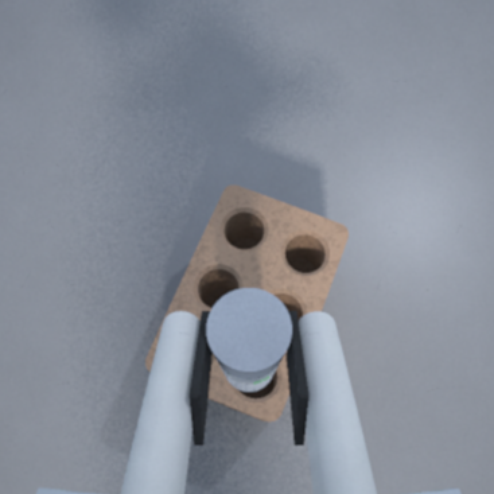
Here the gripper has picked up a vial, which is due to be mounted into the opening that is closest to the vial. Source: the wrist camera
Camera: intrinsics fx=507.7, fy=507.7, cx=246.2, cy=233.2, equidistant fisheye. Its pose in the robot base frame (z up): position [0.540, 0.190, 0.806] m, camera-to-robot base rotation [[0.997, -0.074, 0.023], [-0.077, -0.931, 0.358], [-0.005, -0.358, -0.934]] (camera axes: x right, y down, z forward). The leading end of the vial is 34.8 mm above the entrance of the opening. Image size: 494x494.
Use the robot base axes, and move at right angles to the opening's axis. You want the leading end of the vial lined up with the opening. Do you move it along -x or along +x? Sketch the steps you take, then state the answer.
Move right ≈ 3.0 mm, along [1.00, -0.08, 0.00]
Move down in the image ≈ 0.7 mm, along [-0.08, -1.00, 0.00]
x: 3.0 × 1.0 + 0.7 × -0.08 = 2.9 mm
=> +x
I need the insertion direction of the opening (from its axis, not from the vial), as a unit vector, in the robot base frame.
[0.00, 0.00, -1.00]
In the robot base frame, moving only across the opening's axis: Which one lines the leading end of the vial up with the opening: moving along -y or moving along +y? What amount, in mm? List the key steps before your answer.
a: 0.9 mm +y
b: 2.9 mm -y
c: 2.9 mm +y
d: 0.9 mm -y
Move right ≈ 3.0 mm, along [1.00, -0.08, 0.00]
Move down in the image ≈ 0.7 mm, along [-0.08, -1.00, 0.00]
y: 3.0 × -0.08 + 0.7 × -1.0 = -0.9 mm
=> d
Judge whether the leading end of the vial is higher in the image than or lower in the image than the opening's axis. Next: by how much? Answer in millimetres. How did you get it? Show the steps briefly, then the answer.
Bottom at [249, 367], opening at [255, 376]
Gap along the axis ≈ 34.8 mm
Pushed straight in, it lands at [249, 375]
Its miss has a component of 1.6 px up in the image
Scale that way ≈ 2.2 px/mm
Offset = 1.6 / 2.2 = 0.7 mm
=> higher, 0.7 mm
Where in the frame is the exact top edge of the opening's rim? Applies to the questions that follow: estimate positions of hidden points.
[255, 355]
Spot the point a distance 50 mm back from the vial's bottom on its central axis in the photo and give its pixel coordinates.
[249, 349]
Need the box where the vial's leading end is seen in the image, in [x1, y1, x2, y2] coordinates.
[226, 345, 271, 389]
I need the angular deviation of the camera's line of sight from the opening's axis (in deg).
5 degrees
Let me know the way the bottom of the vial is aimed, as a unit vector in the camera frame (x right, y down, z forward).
[0.00, 0.36, 0.93]
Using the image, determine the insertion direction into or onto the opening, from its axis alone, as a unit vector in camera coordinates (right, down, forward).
[0.01, 0.36, 0.93]
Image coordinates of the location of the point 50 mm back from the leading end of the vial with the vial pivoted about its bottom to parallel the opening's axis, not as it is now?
[249, 349]
